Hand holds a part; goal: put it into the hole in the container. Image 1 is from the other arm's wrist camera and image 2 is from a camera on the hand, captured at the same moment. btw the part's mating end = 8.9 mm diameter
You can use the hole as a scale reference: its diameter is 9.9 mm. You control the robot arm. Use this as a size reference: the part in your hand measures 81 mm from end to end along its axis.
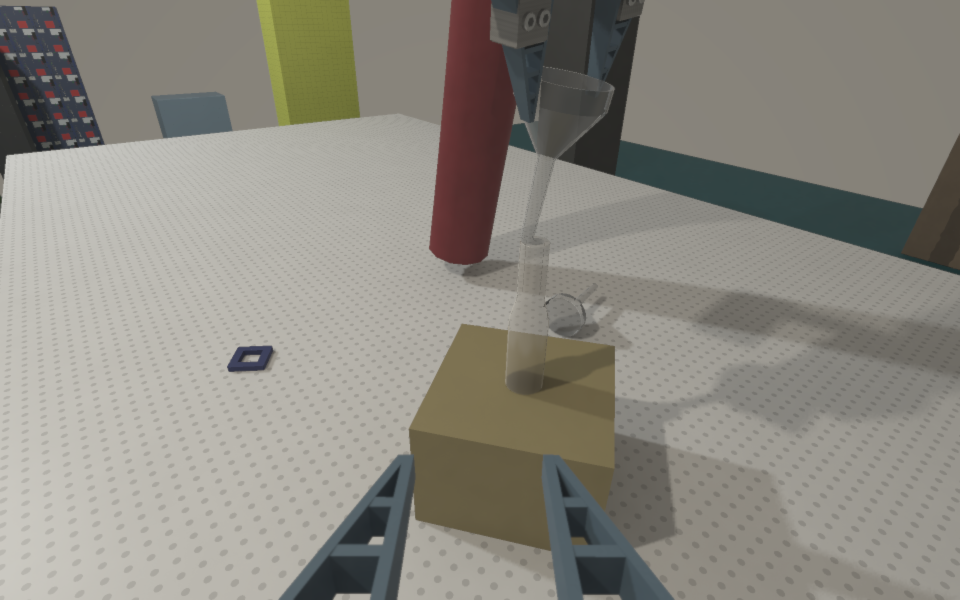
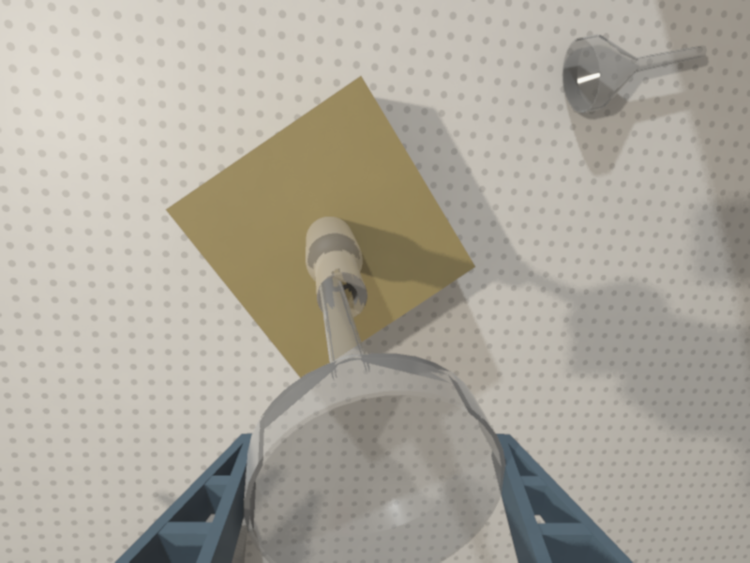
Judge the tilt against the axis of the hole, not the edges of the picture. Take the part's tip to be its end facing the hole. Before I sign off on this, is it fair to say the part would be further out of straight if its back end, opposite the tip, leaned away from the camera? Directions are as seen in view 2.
Yes

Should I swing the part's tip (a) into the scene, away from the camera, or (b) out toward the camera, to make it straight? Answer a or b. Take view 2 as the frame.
a

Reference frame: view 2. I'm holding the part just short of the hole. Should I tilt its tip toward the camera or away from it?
Away from the camera.

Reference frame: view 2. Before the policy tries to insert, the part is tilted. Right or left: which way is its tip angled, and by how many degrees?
Left, 2 degrees

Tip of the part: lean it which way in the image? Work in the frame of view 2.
Right

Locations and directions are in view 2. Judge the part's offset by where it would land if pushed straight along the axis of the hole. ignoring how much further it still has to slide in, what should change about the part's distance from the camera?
make it farther

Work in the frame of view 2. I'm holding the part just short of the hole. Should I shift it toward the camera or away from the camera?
I should shift it away from the camera.

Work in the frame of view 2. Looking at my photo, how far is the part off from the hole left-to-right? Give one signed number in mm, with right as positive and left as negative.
-2.9 mm
